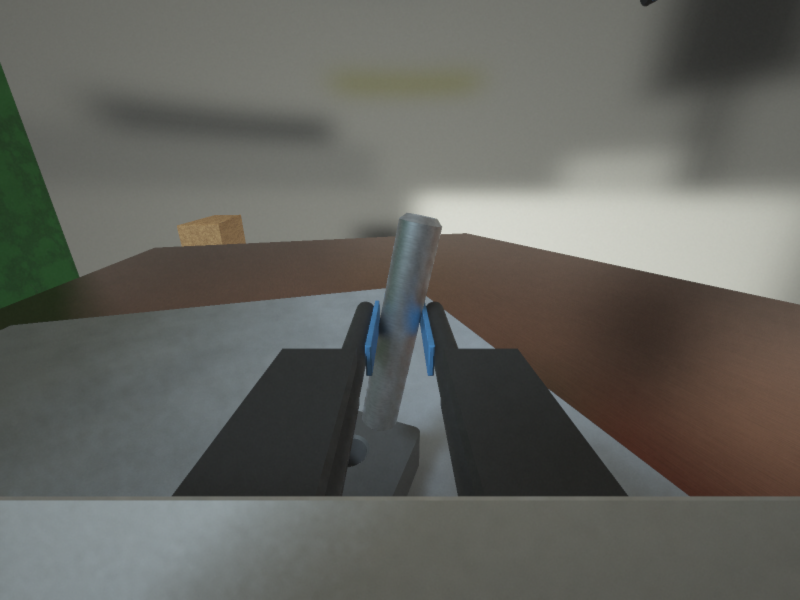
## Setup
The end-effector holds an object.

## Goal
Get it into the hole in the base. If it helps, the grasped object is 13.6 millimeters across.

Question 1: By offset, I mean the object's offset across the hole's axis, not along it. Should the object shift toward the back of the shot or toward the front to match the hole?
Toward the back

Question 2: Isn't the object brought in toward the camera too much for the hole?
Yes

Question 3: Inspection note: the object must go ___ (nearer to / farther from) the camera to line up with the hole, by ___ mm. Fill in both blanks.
Farther from, 7 mm

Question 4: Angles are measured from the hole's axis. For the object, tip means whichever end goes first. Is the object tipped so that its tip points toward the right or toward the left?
Its tip points toward the left.

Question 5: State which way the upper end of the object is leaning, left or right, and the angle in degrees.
Right, 11 degrees

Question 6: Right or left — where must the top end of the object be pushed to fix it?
It must be pushed to the left.

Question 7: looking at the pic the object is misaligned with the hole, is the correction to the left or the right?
to the left

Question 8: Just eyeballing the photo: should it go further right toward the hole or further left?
It should go further left.
